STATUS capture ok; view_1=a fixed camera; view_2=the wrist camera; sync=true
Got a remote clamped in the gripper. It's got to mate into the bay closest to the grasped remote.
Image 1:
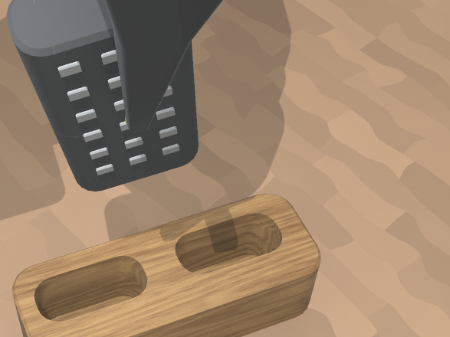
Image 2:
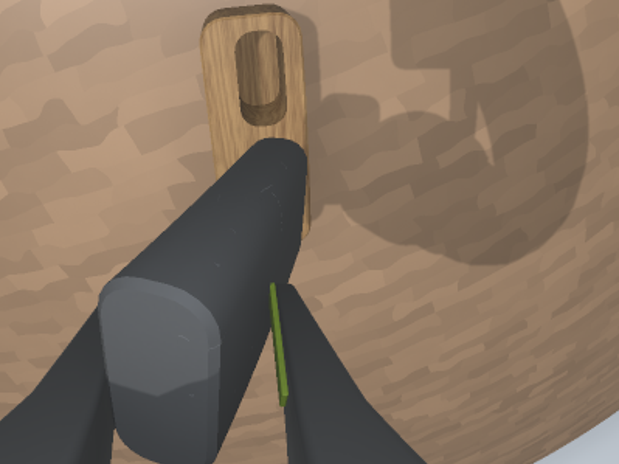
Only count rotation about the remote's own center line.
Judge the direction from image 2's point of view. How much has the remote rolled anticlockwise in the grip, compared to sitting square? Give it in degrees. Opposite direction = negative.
-1.5

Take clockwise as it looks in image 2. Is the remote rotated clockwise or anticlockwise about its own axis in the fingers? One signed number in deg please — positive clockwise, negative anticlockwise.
+1.5

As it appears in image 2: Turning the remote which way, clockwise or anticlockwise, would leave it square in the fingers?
Anticlockwise
